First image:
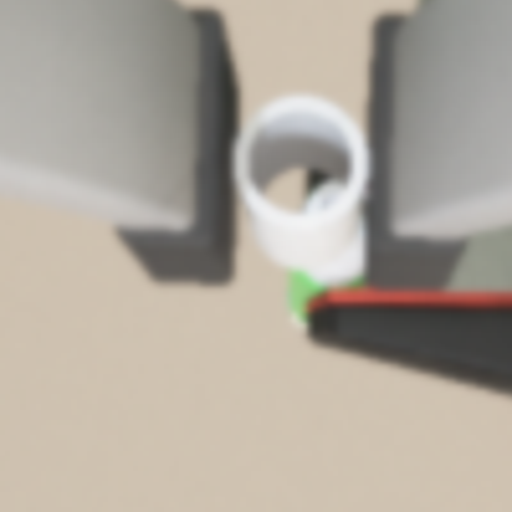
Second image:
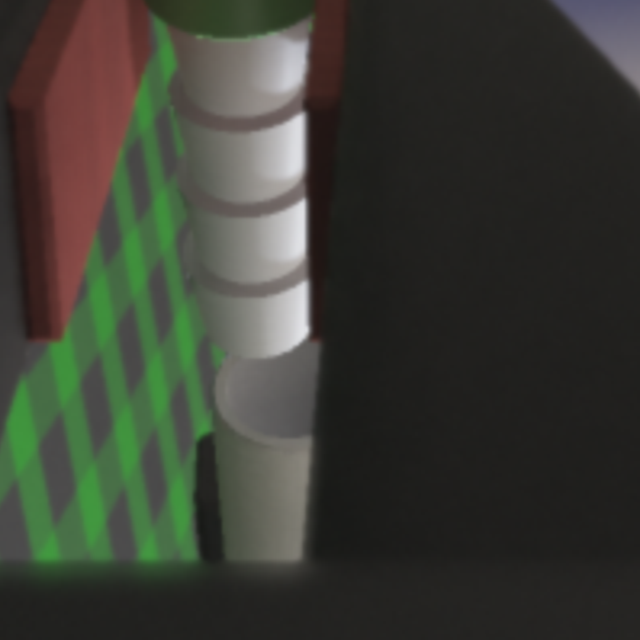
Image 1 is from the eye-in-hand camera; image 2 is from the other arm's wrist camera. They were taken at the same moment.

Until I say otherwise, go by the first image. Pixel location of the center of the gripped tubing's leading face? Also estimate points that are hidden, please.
(305, 213)
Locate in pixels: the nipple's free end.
(340, 213)
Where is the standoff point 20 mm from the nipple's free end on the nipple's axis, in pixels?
(345, 178)
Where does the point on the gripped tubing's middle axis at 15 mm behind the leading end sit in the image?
(303, 186)
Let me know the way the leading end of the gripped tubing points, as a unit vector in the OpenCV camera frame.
[-0.04, 0.06, 1.00]
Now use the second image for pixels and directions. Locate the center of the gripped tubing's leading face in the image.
(293, 386)
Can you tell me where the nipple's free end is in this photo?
(257, 319)
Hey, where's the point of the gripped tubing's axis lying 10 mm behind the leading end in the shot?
(298, 481)
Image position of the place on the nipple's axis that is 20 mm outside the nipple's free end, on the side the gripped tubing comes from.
(270, 524)
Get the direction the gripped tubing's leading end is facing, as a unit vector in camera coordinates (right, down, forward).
[0.00, -0.80, -0.61]
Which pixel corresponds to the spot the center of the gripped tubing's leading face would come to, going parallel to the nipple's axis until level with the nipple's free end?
(287, 279)
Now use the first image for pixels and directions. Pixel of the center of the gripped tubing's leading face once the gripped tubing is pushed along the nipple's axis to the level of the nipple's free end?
(305, 229)
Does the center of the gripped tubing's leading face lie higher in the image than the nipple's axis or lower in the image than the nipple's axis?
Lower
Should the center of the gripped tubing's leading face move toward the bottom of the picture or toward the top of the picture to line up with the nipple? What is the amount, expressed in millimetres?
1.8 mm up
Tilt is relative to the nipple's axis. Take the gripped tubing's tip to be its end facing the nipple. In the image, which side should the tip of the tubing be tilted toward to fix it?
Left
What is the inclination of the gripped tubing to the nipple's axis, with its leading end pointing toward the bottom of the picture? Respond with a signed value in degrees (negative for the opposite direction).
0
